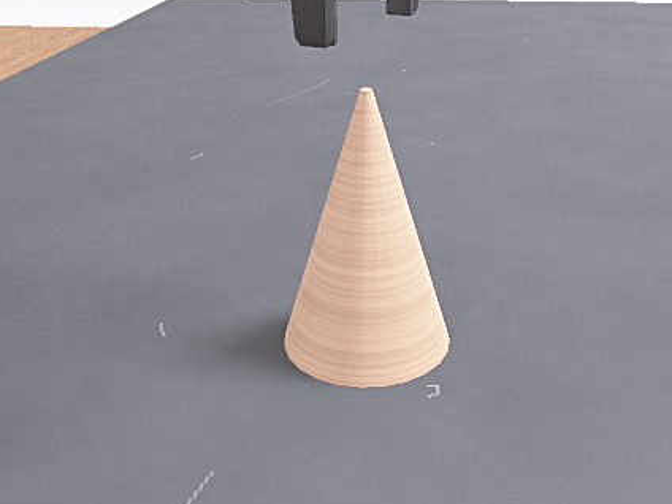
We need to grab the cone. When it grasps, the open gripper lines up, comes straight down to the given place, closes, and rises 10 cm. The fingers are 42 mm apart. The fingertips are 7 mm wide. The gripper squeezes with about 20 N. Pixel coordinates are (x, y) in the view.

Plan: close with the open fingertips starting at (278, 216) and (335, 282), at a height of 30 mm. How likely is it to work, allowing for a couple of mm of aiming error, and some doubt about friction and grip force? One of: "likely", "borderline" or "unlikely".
unlikely
